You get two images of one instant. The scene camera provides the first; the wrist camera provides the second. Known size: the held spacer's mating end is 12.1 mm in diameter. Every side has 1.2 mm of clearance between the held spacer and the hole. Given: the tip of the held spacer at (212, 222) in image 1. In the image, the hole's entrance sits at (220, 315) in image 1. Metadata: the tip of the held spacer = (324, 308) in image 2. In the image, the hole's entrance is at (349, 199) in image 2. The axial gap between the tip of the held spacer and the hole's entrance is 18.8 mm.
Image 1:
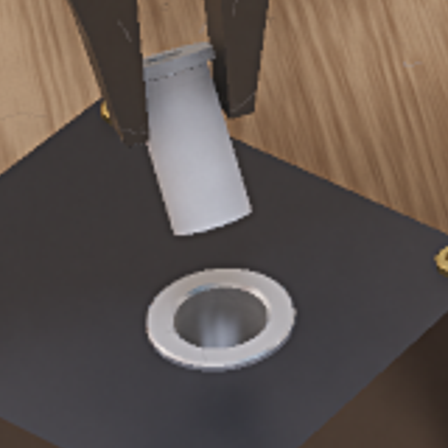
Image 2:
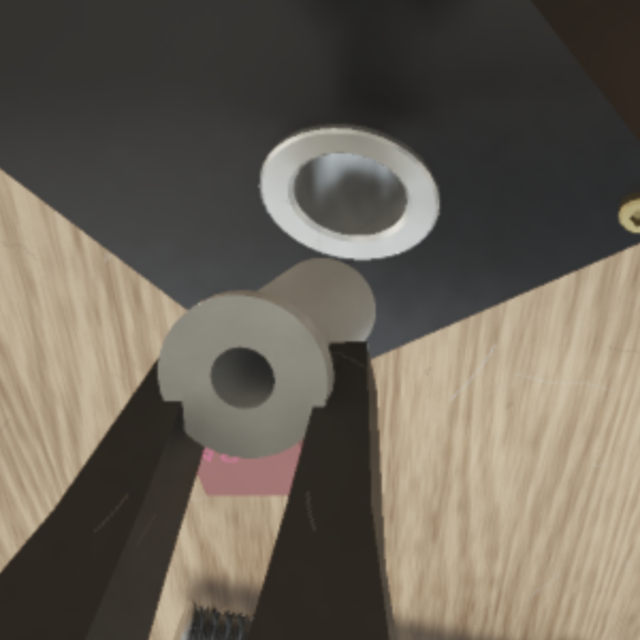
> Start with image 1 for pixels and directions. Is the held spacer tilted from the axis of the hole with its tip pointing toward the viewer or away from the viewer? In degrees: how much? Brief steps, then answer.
If it were straight, the held spacer would be seen about 50° from end-on
It's seen about 82° from end-on
Its tail end leans 82 - 50 = 32° away from the viewer, so its tip points toward the viewer
So: 32 degrees toward
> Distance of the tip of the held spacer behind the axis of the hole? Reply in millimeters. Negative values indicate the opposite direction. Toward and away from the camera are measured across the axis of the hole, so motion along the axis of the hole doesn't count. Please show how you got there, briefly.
Image 1: tip at (212, 222), hole at (220, 315)
Image 2: tip at (324, 308), hole at (349, 199)
Let g be the gap along the axis, d the offset away from image 1's camera, and s the offset to the right in image 1
s ≈ 0.0 mm
In image 1 it looks 14.2 mm out along the axis: 0.75 g + 0.66 d = 14.2
In image 2 it looks 13.1 mm out along the axis: 0.69 g - 0.72 d - 0.03 s = 13.1
Solving: g = 19.0 mm, d = 0.0 mm
So: 0.0
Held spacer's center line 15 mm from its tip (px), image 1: (184, 128)
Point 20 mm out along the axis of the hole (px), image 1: (212, 216)
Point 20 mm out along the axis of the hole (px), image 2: (323, 315)
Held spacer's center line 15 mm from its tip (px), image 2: (282, 344)
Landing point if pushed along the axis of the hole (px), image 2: (349, 199)
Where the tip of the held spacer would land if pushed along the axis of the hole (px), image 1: (220, 315)
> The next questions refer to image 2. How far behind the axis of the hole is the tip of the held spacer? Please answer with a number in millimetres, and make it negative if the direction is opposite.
0.0
